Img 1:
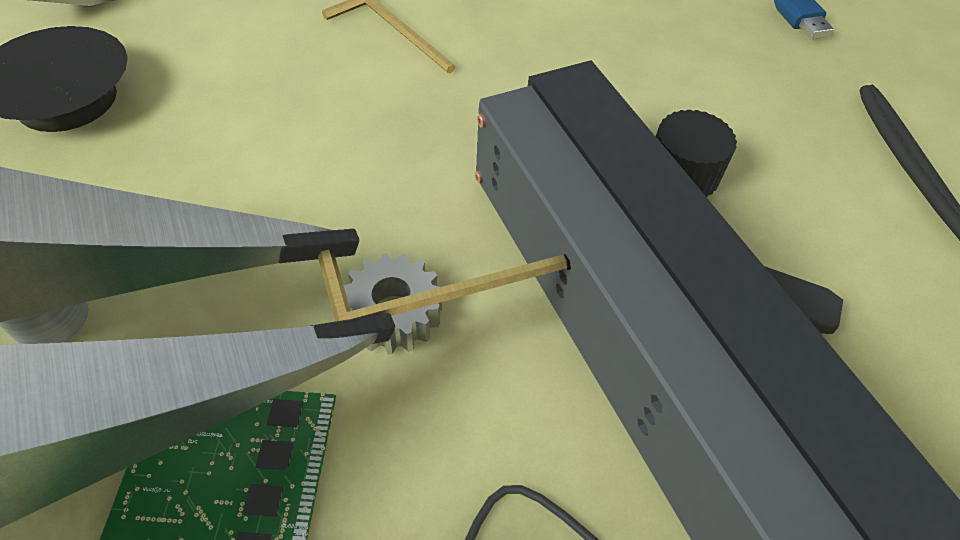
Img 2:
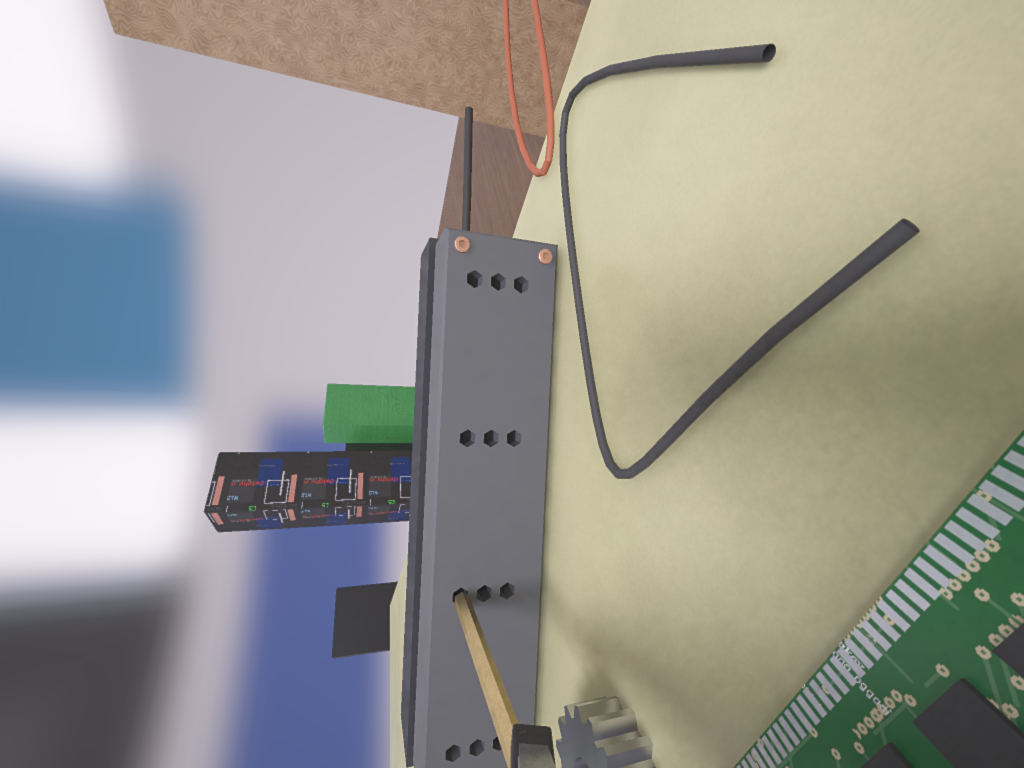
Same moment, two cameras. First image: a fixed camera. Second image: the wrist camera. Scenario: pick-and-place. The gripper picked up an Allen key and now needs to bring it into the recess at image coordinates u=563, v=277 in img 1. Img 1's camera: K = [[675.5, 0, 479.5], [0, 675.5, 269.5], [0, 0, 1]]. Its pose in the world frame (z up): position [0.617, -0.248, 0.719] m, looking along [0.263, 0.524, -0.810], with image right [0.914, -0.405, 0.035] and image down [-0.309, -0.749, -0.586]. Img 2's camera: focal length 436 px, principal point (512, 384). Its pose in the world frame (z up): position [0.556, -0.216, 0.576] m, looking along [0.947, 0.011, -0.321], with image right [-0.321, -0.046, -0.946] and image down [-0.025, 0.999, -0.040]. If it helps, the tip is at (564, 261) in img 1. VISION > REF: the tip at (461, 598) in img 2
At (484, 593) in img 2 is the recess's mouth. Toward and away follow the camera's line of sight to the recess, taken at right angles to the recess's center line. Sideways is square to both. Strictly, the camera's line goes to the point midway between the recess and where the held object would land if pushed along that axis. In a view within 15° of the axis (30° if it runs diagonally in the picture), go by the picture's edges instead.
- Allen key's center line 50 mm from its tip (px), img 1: (417, 300)
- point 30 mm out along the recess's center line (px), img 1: (481, 305)
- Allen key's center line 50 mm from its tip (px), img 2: (504, 720)
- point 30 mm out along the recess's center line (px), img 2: (511, 644)
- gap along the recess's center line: 0.3 mm
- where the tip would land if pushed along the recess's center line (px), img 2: (461, 598)
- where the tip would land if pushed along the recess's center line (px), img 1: (565, 261)
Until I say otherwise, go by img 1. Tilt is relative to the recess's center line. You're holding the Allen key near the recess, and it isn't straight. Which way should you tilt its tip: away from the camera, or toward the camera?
away
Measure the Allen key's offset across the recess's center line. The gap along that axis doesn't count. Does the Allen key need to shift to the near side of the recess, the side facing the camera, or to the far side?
far
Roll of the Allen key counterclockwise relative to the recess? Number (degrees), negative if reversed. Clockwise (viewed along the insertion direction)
-3
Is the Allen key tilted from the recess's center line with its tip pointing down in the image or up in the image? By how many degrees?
down, 4 degrees
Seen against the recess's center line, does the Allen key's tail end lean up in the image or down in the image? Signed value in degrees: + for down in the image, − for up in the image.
-4
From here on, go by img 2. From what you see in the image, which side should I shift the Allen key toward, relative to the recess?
The right
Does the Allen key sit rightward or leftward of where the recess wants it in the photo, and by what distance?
Leftward, 7.6 mm
